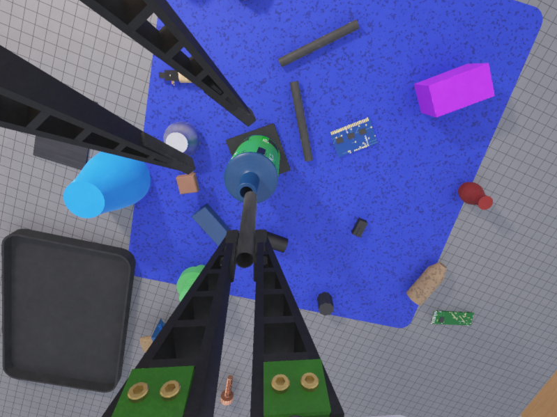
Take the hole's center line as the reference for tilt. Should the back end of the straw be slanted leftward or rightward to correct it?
It should be slanted leftward.
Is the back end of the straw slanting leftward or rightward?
It slants rightward.
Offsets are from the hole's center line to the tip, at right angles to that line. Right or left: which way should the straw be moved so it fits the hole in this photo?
left
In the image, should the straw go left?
Yes
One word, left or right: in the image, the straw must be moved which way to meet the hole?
left
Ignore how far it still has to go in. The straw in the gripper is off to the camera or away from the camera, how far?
To the camera, 2.1 mm.
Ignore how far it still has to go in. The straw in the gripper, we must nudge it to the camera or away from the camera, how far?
Away from the camera, 2.1 mm.
